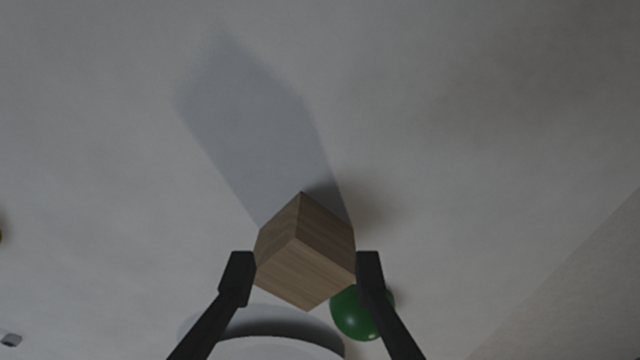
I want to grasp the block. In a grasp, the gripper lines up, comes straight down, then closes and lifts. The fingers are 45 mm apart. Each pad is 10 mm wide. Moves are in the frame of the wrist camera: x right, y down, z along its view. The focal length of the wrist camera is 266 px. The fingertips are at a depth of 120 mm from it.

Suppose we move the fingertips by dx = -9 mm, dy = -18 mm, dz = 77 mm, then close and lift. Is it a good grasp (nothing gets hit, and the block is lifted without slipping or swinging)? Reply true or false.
false

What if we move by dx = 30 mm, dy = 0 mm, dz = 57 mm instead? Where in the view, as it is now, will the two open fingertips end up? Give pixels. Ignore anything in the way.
[321, 234] and [388, 234]

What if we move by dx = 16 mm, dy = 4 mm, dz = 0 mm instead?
[289, 268] and [389, 268]
